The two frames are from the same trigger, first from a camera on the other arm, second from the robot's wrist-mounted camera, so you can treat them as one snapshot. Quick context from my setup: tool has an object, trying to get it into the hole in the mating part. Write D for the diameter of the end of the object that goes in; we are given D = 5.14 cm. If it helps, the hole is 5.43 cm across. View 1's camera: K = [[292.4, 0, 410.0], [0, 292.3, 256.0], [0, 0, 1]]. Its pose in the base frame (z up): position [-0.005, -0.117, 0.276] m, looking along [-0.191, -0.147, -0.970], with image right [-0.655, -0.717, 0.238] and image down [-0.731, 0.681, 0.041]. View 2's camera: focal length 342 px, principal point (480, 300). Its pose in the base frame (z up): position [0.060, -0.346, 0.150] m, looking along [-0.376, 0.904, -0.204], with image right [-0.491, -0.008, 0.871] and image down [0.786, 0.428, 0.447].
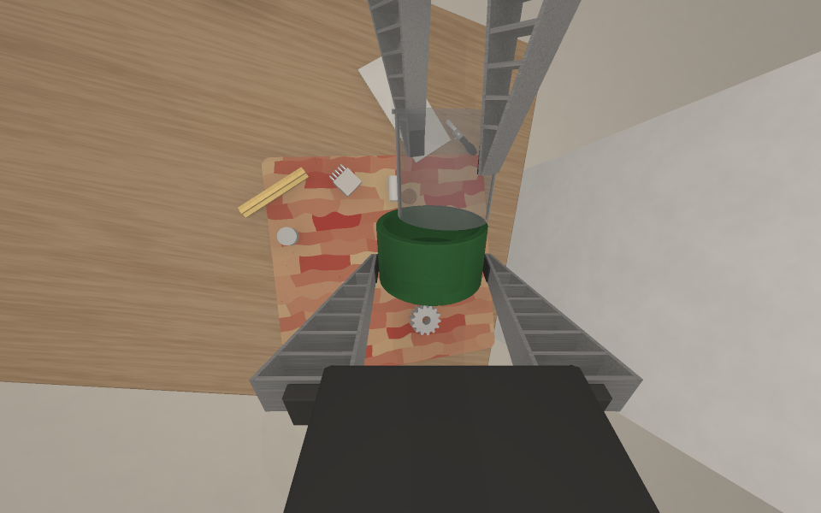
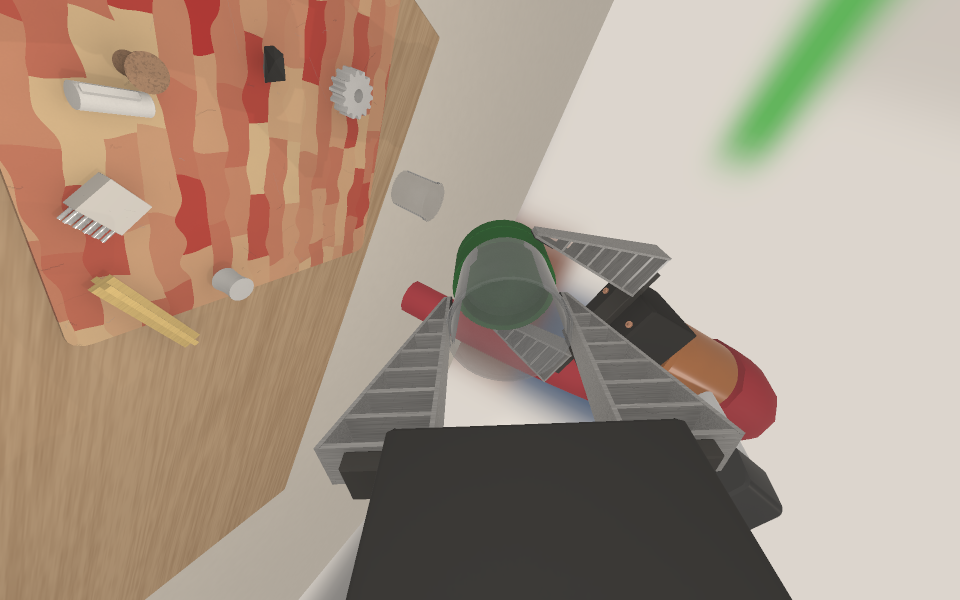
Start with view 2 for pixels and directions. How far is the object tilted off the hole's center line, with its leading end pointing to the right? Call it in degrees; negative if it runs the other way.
1

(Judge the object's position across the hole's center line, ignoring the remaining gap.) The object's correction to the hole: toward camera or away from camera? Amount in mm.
Away from camera, 8.2 mm.

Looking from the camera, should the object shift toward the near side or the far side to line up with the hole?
Far side

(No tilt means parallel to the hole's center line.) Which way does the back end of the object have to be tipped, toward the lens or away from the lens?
Away from the lens

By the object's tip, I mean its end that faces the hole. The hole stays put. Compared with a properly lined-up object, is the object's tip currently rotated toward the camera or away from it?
The tip is rotated 2° away from the camera.

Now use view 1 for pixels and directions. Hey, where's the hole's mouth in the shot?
(431, 221)

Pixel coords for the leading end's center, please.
(442, 214)

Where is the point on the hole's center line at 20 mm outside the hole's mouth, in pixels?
(432, 186)

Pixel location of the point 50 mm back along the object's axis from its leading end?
(448, 118)

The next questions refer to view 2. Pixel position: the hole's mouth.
(504, 289)

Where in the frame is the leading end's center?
(504, 279)

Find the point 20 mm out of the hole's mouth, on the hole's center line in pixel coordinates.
(506, 307)

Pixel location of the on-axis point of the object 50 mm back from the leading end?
(508, 329)

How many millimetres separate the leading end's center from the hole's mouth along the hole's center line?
2.4 mm

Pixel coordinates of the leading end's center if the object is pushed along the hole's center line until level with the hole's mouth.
(504, 277)

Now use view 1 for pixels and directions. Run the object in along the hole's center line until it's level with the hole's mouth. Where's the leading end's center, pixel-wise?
(442, 218)
